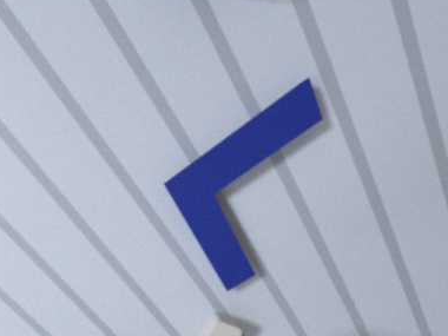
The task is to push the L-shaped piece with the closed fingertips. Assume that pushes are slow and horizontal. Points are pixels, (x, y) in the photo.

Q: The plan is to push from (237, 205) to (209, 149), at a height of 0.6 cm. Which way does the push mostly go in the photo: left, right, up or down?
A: up

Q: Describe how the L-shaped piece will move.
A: It slides along with almost no turn.
